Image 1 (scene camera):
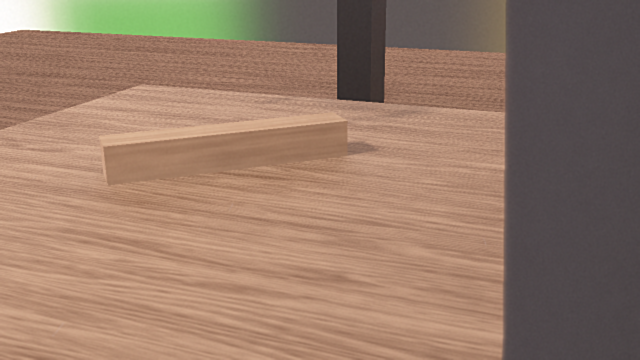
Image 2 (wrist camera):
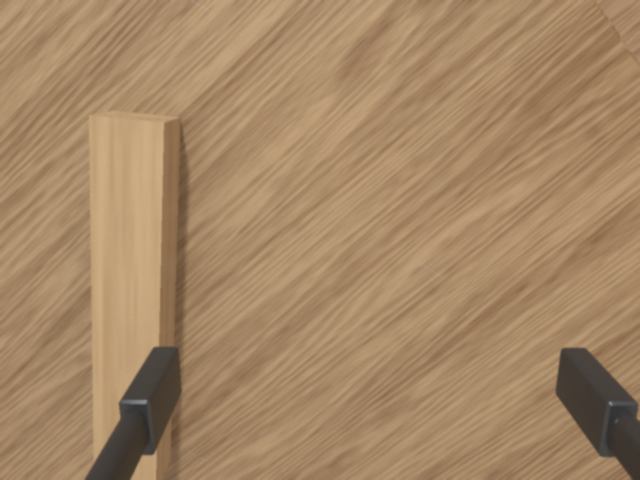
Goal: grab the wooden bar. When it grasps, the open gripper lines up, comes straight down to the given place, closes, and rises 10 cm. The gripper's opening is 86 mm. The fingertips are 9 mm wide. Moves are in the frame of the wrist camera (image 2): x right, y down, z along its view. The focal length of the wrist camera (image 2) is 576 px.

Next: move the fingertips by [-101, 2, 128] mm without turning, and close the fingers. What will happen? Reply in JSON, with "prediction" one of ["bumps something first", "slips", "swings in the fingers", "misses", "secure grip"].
{"prediction": "secure grip"}
